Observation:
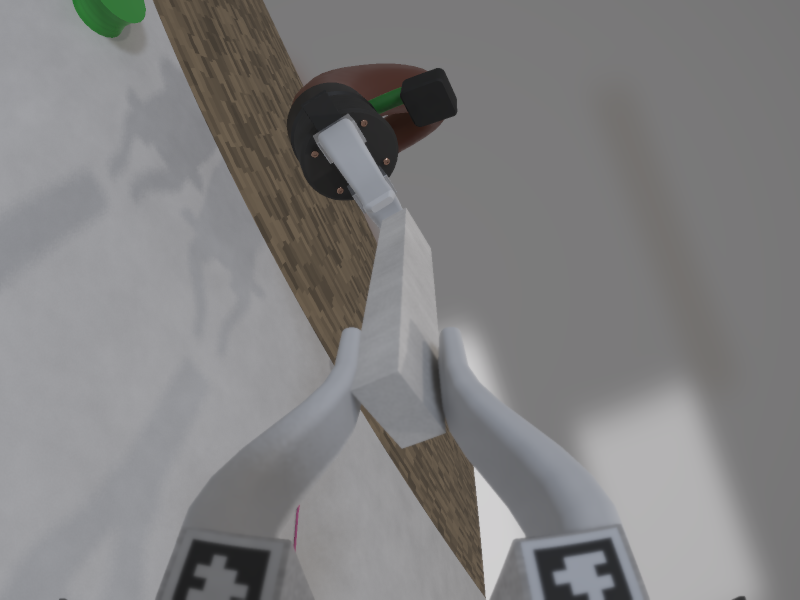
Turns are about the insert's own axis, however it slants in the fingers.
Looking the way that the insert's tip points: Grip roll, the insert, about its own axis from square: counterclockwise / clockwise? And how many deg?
30 degrees counterclockwise

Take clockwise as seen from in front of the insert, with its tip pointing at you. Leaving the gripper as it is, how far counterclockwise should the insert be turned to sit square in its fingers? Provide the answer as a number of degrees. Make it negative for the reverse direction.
30
